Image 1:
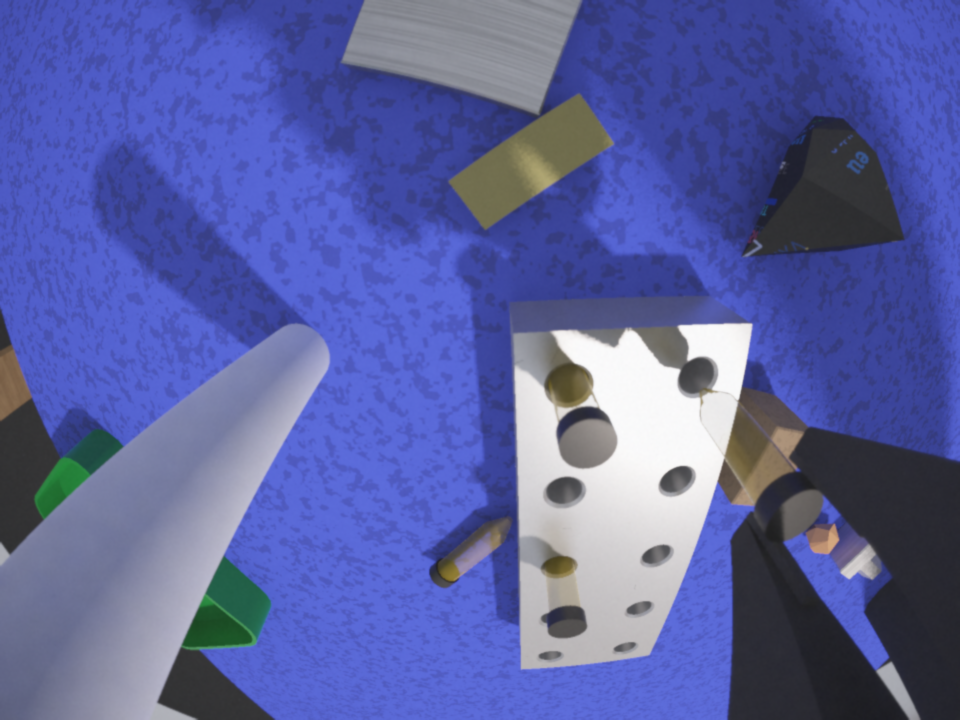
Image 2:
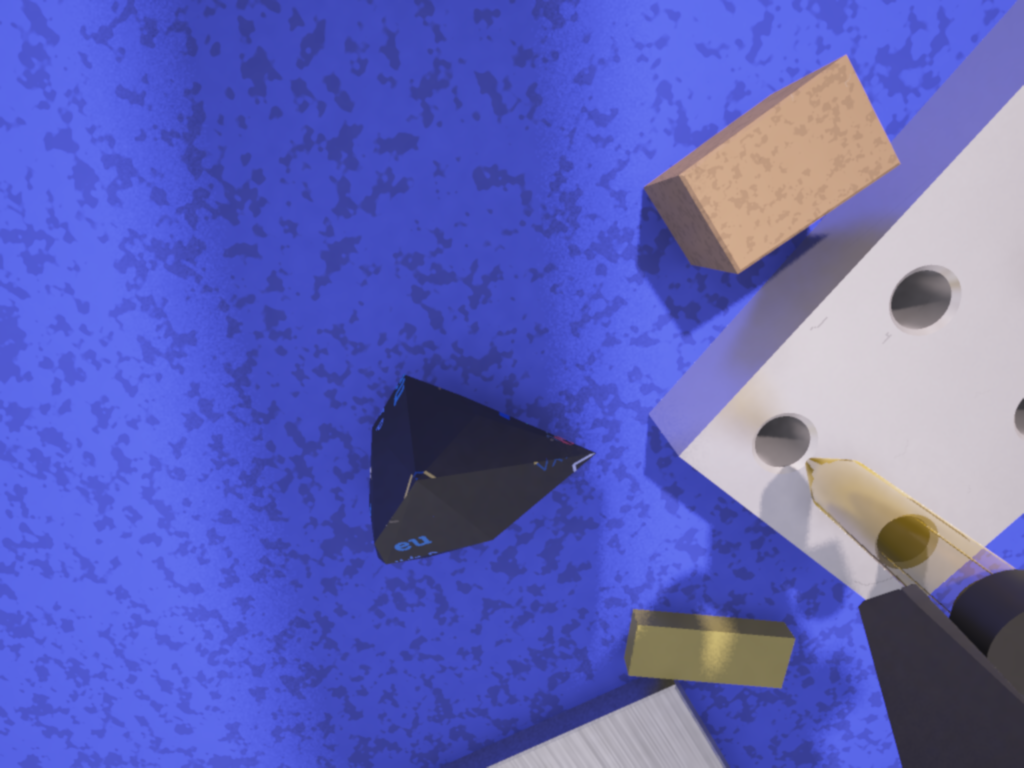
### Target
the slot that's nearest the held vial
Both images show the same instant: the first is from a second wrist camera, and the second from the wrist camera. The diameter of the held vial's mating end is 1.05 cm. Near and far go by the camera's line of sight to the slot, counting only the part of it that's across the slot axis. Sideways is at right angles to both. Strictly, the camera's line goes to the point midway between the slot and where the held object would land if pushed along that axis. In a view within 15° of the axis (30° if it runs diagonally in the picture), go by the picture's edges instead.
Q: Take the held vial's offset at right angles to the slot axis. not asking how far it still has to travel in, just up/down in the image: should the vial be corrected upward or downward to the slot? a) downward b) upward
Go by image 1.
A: b
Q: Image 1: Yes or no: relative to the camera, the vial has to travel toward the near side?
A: No
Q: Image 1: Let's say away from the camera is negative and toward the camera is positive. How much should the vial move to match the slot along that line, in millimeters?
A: -1 mm
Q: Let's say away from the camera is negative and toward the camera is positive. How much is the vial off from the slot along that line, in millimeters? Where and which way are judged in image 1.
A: +1 mm
